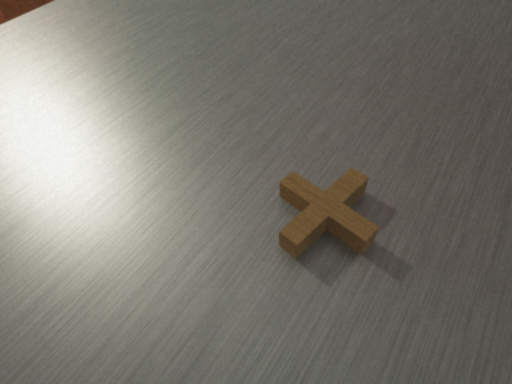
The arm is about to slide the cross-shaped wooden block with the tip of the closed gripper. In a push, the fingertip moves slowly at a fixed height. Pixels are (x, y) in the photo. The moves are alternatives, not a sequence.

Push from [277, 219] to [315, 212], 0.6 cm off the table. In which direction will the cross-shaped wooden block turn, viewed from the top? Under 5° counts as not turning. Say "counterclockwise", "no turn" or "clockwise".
no turn

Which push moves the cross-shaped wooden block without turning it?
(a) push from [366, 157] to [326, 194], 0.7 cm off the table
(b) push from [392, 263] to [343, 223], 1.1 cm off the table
(b)
